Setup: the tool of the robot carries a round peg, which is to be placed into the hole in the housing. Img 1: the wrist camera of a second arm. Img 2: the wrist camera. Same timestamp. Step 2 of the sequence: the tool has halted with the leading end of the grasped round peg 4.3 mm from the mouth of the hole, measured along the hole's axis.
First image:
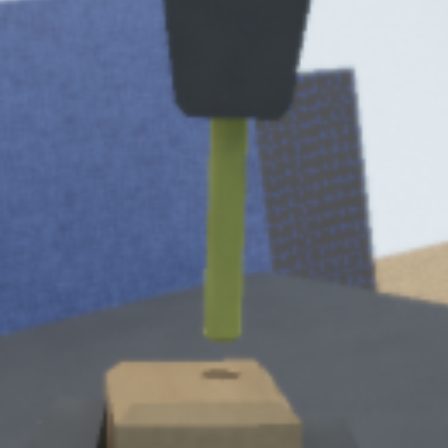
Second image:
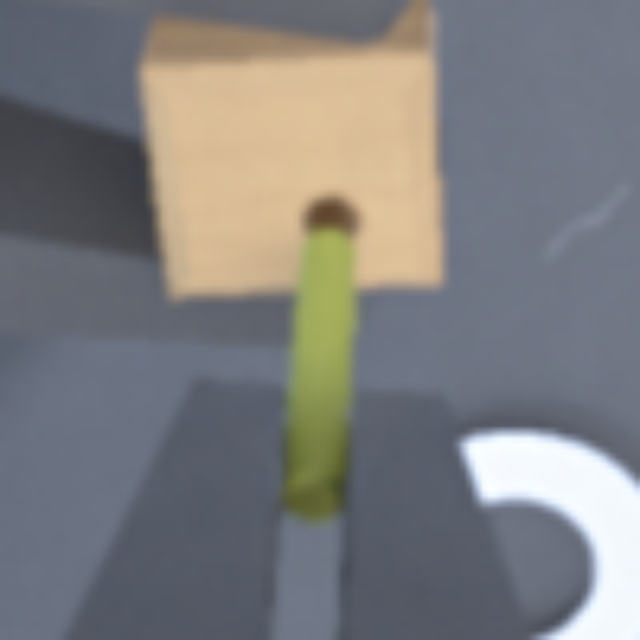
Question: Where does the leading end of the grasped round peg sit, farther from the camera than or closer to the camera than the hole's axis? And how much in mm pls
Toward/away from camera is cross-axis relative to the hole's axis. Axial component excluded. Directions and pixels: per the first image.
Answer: 0.0 mm
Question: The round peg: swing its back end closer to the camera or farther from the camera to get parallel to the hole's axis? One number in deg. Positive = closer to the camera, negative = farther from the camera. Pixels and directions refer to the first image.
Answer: 0
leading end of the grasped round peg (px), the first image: (222,339)
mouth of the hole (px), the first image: (221,374)
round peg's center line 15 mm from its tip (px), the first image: (226,211)
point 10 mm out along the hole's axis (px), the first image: (223,290)
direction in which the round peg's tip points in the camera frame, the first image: [-0.04, 0.96, 0.29]
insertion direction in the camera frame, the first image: [-0.04, 0.96, 0.29]
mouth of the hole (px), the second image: (330,223)
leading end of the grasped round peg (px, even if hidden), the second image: (329,250)
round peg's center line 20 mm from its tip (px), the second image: (319,397)
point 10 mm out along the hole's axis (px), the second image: (326,289)
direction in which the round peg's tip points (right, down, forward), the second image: [0.01, -0.55, 0.83]
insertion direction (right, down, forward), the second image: [0.01, -0.55, 0.83]
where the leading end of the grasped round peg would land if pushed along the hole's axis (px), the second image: (330,223)
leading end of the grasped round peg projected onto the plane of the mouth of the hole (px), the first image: (221,374)
